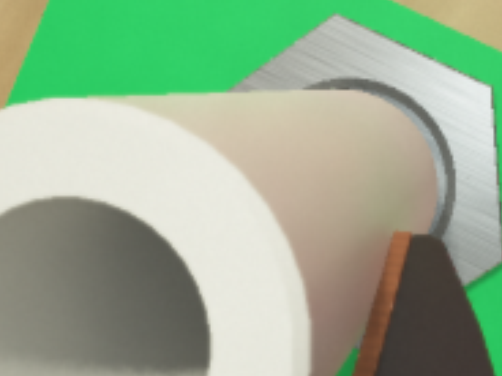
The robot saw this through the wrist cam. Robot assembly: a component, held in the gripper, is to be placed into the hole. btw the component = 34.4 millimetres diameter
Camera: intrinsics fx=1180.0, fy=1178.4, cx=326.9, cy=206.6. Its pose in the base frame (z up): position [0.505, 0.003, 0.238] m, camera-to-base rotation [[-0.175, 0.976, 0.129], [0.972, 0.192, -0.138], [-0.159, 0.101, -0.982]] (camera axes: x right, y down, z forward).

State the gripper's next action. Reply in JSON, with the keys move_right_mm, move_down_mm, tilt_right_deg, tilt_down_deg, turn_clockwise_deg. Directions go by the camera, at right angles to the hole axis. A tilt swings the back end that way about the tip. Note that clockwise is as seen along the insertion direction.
{"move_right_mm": 0.0, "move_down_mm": 0.5, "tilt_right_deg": 0, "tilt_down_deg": 0, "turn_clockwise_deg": 0}
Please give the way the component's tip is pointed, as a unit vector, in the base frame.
[0.00, 0.00, -1.00]
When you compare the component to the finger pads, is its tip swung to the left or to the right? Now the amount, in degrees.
1 degree left
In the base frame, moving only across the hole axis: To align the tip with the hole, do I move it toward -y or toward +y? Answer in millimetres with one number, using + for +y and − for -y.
0.1
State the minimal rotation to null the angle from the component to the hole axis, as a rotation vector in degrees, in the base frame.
[0, 0, 0]
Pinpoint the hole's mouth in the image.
[349, 184]
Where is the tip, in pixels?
[339, 187]
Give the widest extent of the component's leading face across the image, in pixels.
197
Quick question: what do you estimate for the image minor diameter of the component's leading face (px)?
192
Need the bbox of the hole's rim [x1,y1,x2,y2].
[255, 88, 445, 279]
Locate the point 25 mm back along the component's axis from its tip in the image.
[314, 202]
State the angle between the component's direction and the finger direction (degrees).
22
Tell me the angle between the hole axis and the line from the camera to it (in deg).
9
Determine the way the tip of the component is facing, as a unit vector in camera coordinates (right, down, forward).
[0.16, -0.10, 0.98]
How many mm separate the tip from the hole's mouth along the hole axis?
Hard to tell from nearly end-on: probably 0 to 16 mm. A side view would help.
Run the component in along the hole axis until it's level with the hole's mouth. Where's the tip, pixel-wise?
[349, 182]
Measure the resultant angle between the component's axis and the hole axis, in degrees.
0
